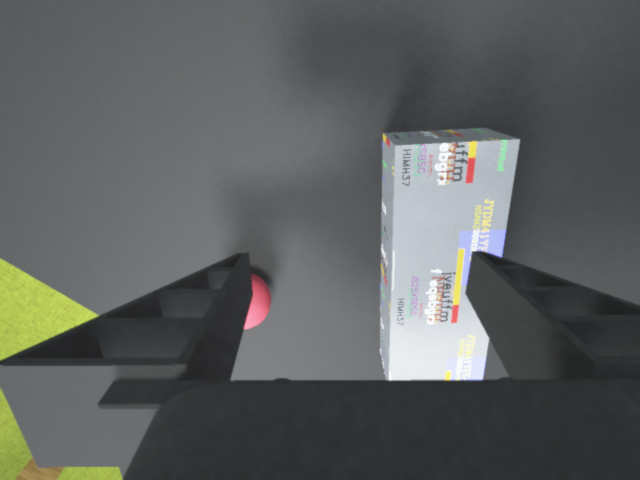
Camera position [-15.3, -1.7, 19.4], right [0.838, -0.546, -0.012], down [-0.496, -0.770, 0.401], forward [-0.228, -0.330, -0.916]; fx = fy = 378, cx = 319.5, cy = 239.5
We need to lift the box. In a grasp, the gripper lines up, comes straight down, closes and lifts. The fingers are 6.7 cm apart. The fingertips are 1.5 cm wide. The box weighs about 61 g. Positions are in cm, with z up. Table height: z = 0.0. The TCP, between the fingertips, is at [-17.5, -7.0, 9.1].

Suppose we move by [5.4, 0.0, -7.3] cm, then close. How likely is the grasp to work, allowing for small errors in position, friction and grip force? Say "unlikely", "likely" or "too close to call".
likely

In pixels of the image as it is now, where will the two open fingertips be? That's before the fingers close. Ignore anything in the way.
[374, 140] and [523, 138]
